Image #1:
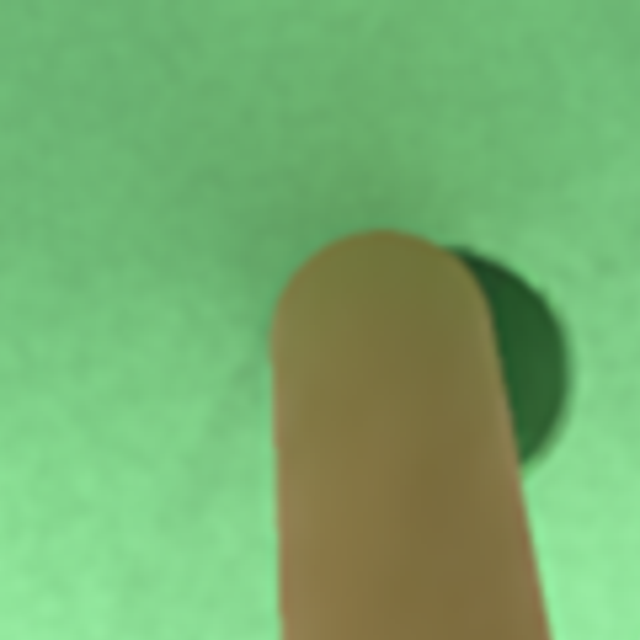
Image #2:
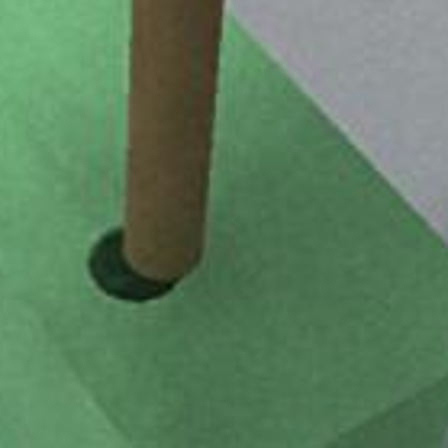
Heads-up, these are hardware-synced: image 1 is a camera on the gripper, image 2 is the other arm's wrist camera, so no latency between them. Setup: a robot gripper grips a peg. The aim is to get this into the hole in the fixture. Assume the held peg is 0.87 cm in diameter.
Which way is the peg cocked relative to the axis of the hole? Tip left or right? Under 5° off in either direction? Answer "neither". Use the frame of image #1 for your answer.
neither
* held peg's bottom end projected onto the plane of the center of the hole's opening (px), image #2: (163, 252)
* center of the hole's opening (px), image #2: (136, 262)
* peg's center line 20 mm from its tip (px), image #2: (170, 127)
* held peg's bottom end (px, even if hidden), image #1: (379, 336)
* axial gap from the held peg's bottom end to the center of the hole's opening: 0.2 mm
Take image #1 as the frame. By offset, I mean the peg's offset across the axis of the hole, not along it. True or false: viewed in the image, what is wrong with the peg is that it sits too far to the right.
False
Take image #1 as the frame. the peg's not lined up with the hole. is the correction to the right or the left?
to the right
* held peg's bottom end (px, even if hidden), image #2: (163, 251)
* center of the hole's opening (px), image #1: (444, 380)
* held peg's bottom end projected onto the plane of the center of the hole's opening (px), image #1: (379, 334)
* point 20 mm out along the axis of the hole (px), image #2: (139, 141)
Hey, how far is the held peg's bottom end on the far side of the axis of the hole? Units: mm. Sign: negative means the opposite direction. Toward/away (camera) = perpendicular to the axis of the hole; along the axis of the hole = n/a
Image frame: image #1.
-2.4
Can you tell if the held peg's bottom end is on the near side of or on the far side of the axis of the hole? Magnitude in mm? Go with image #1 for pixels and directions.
near side, 2.4 mm
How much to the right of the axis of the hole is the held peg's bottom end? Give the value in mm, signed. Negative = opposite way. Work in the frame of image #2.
2.9
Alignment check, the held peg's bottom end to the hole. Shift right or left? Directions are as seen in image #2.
left
